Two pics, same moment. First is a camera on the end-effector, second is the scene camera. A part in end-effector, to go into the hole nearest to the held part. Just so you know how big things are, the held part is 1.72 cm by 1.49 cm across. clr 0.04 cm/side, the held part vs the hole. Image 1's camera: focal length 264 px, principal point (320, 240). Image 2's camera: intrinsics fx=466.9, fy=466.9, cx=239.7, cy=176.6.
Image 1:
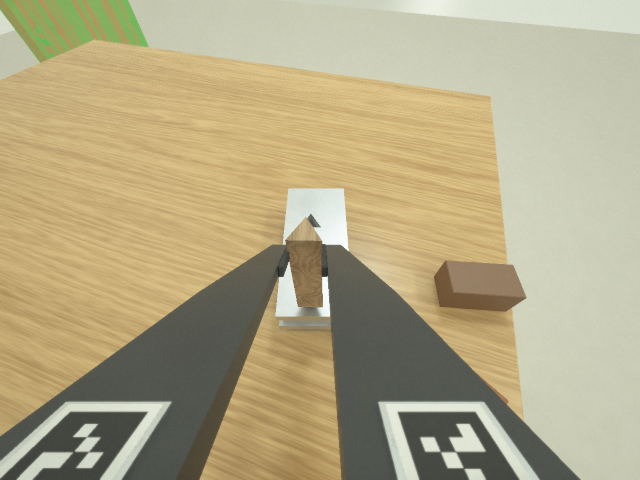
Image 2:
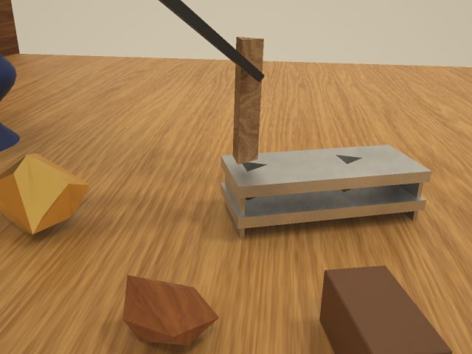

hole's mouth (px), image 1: (308, 294)
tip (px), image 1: (310, 300)
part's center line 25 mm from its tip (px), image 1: (309, 283)
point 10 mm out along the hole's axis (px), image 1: (308, 288)
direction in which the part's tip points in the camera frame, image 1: [0.01, 0.61, 0.79]
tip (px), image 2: (242, 159)
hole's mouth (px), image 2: (251, 165)
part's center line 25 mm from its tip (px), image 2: (244, 122)
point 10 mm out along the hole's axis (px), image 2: (252, 151)
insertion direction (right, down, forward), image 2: [-0.02, 0.92, 0.39]
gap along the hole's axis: 5 mm
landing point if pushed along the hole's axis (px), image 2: (242, 167)
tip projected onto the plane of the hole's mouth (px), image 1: (310, 303)

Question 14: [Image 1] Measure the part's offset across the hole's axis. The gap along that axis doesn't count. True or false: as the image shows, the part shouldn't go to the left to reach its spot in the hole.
False

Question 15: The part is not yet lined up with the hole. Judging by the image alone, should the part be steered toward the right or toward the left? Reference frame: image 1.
Toward the left

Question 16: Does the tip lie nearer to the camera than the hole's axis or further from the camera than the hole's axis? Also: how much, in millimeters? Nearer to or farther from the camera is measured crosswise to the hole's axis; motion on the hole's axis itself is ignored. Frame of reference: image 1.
7 mm nearer

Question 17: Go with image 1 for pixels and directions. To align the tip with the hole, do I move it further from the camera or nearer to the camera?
further

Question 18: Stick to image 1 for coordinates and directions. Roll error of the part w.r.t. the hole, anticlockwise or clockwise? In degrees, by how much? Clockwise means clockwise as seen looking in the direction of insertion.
2 degrees clockwise

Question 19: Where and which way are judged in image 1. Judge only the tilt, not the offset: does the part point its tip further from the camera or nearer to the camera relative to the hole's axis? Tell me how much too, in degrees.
1 degree nearer

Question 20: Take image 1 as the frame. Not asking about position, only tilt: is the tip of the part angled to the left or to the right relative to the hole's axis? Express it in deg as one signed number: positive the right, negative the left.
0
